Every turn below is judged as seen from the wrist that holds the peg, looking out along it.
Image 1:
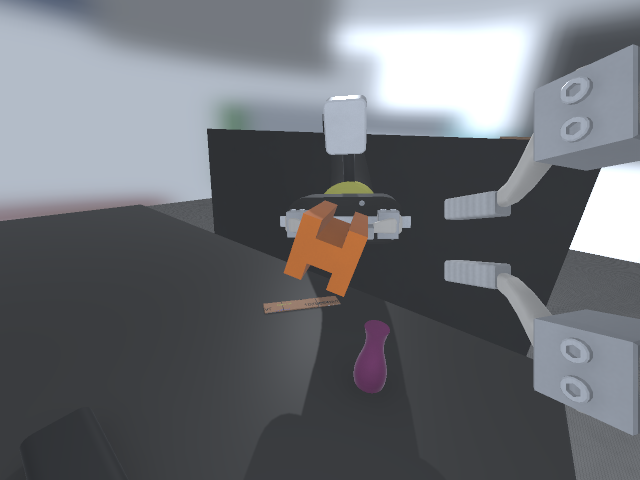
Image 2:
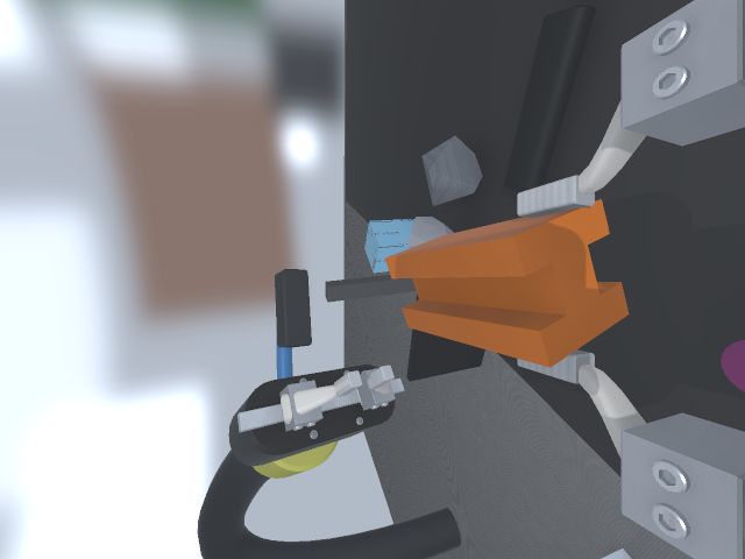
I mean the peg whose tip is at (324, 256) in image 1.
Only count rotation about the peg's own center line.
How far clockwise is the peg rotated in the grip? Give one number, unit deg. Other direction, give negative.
-20

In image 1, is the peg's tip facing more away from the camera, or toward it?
toward

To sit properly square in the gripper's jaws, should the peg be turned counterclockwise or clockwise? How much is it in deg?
clockwise, 20°
